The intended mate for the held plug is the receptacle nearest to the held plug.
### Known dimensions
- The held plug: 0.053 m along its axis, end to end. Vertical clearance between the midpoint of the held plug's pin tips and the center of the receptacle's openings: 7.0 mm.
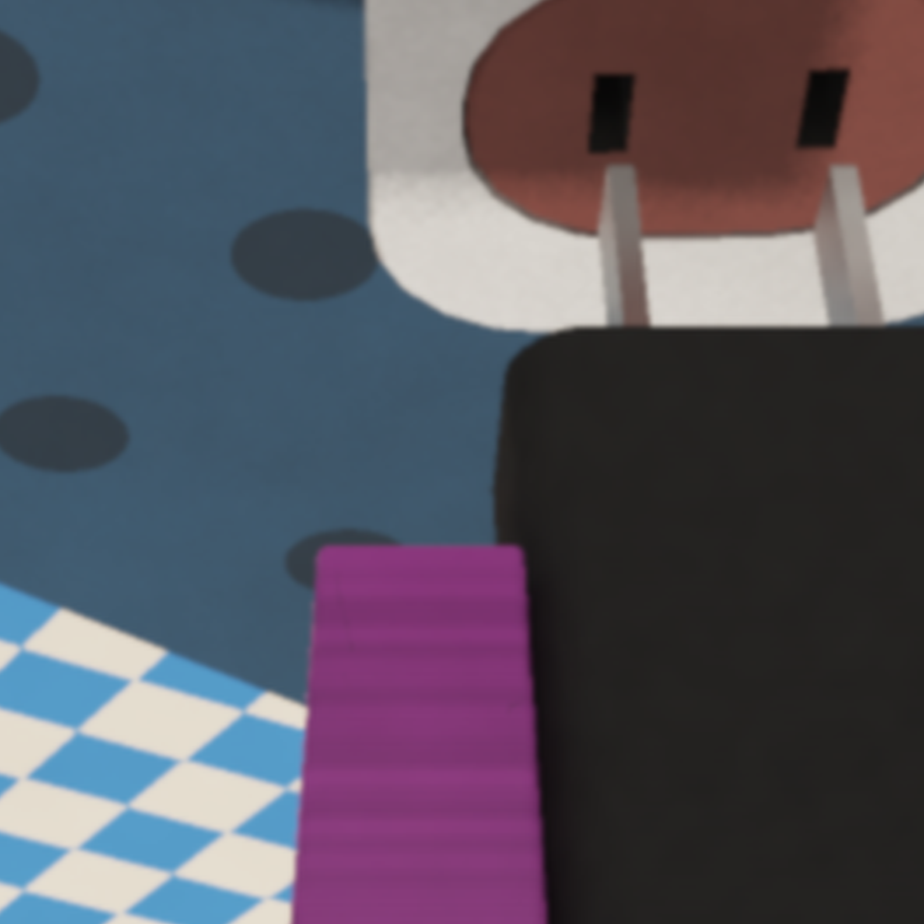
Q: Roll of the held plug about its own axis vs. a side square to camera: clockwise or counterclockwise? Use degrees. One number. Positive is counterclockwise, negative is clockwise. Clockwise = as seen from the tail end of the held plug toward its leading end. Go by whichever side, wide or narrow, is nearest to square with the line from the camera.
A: -12
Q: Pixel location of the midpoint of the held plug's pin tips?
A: (724, 195)
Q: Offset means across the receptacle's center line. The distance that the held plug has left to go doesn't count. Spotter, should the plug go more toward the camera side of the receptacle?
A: No
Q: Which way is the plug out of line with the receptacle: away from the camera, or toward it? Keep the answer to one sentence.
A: It is out of line toward the camera.
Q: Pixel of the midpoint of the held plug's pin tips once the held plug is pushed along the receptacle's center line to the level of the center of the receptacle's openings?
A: (711, 105)
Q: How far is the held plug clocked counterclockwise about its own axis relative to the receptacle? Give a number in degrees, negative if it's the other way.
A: -2
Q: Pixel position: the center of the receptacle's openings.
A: (716, 111)
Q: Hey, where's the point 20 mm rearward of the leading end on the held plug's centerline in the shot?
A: (764, 486)
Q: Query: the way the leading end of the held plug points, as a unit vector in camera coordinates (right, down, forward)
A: [0.00, -0.77, 0.64]
